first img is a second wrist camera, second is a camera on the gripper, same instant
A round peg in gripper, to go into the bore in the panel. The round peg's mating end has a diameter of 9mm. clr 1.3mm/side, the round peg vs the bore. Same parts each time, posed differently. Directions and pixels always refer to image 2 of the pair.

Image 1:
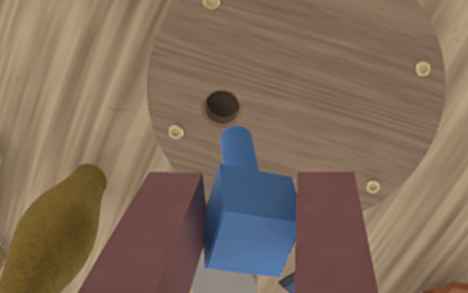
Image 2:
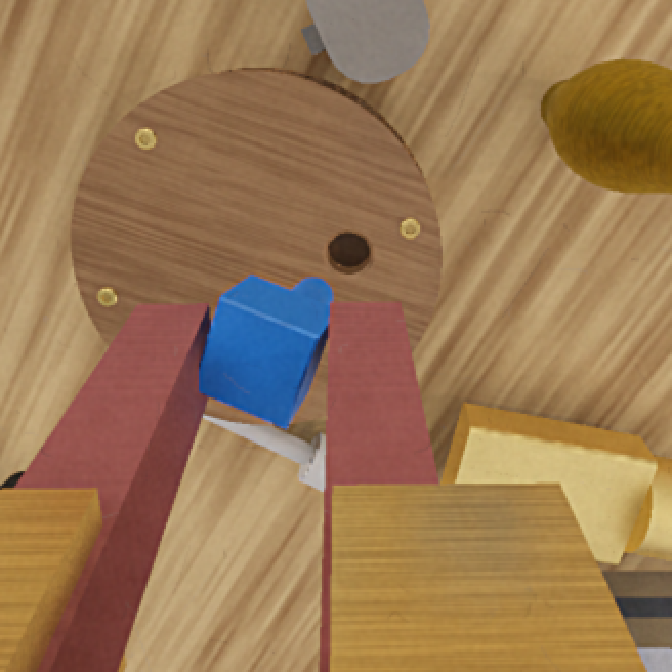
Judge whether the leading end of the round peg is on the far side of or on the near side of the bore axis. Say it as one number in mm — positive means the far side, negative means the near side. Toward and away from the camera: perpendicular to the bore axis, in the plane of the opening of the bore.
2
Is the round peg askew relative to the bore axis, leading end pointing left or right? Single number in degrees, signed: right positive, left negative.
9
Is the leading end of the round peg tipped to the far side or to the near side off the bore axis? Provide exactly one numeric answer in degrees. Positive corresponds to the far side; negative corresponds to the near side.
6
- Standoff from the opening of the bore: 26 mm

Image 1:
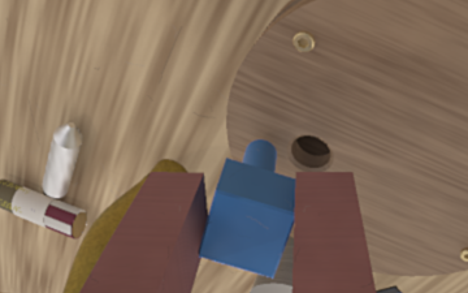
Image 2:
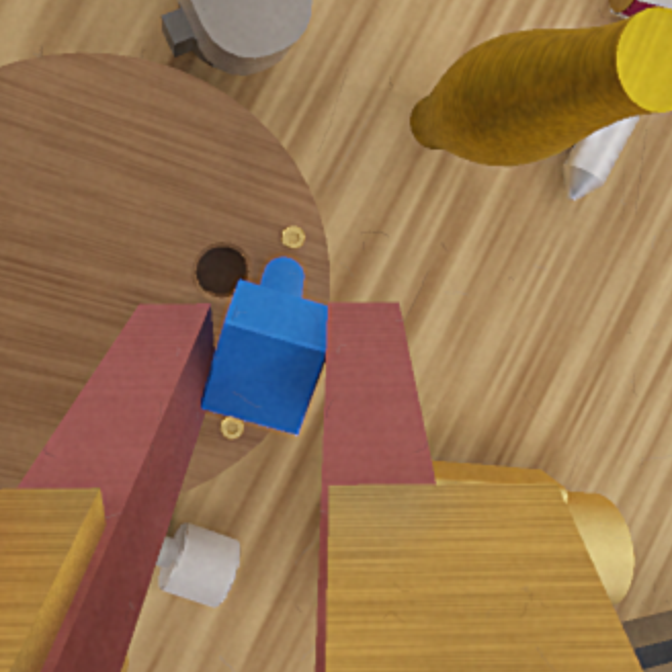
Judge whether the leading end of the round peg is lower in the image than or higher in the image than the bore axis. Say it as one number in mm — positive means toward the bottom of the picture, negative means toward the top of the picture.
0
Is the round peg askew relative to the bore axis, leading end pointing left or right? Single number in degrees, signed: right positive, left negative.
14
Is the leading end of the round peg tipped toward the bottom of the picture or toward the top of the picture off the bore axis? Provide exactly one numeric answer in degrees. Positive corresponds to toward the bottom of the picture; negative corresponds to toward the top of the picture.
-16
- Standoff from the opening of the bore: 3 mm
